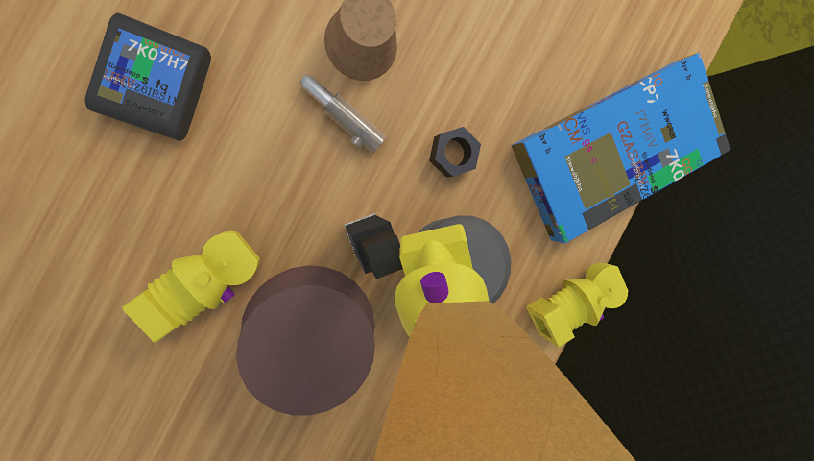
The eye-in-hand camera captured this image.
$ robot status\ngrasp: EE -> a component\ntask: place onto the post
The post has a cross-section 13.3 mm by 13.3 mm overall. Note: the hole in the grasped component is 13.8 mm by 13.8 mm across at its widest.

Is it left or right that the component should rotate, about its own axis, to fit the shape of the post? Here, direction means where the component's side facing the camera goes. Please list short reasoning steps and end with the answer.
Across its leading end, its midline runs from (407,262) to (468,249)
Matched to the post, that would run from (407,263) to (468,248)
So it's rolled about 2° right
Final answer: Left

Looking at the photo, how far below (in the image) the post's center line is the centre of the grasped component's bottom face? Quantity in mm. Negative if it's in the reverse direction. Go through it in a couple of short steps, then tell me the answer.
Leading end at (437,256), post at (386,257)
Gap along the axis ≈ 9.2 mm
Pushed straight on, it lands at (431,252)
Its miss has a component of 3.3 px up in the image
Scale that way ≈ 2.5 px/mm
Offset = 3.3 / 2.5 = 1.3 mm
Final answer: -1.3

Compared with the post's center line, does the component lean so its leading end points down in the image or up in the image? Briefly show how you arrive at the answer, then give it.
Leading end at (437,256)
20 mm back along its center line: (441,288)
If it were straight, that would be at (454,266)
The difference has a component of 23.3 px down in the image
At about 2.96 px/mm, that's 23.3 / 2.96 = 7.9 mm
Its rear end leans asin(7.9 / 20) = 23° that way, so its leading end points up in the image
Final answer: Up

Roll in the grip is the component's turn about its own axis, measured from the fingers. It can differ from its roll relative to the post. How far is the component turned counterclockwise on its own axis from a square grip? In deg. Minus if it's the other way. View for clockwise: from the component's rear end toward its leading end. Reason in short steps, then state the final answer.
Across its leading end, its midline runs from (407,262) to (468,249)
Square in the fingers, that would run from (406,257) to (468,254)
So it's rolled about 11° counterclockwise
Final answer: 11

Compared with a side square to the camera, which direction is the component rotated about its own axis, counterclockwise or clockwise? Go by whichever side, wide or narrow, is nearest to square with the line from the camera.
Counterclockwise

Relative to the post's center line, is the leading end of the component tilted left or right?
Right

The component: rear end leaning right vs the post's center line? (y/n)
No

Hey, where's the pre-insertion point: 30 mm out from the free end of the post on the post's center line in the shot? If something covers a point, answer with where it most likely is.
(401,272)
